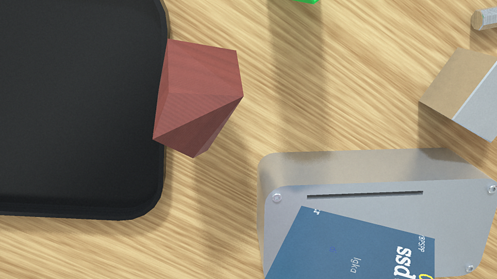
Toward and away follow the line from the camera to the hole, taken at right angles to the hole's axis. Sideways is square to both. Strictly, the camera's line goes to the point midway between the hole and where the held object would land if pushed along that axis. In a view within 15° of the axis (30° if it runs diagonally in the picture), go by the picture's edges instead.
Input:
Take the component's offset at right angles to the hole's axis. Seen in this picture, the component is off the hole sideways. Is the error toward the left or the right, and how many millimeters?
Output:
Toward the left, 7.0 mm

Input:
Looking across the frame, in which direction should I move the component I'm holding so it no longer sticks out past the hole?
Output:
To the right.

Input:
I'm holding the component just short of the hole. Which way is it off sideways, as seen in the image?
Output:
Left.

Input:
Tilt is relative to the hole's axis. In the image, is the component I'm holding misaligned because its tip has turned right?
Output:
Yes

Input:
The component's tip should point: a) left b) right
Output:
a

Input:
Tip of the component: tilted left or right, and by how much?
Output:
Right by 26°
